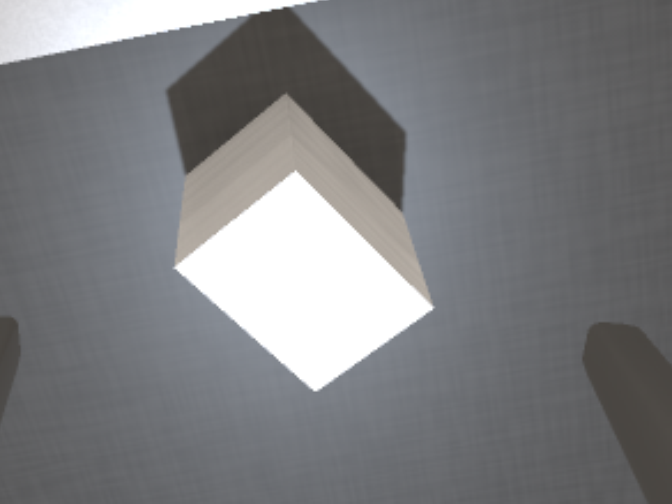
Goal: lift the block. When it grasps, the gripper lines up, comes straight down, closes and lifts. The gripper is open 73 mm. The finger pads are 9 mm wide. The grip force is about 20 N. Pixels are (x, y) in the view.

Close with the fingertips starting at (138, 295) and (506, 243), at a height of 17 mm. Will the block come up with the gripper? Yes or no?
Yes
